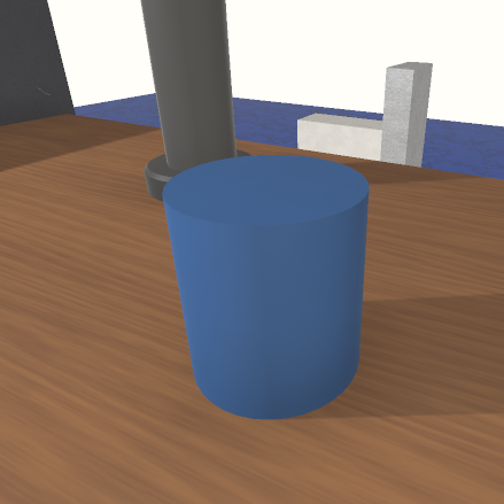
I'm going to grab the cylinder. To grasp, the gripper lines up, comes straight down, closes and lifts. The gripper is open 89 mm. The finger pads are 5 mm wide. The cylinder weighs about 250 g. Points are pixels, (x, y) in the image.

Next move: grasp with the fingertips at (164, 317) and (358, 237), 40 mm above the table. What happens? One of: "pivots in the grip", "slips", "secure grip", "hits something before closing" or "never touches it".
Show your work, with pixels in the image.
Way in: clear.
The fingers overlap it by 36 mm from their tips.
Width at the pads: 68 mm
Once gripped, the pads press on it head-on.
Weight: about 250 g
Center of mass: (274, 276), 1 mm horizontally from the middle of where it's gripped
The pads can hold that.
Answer: secure grip
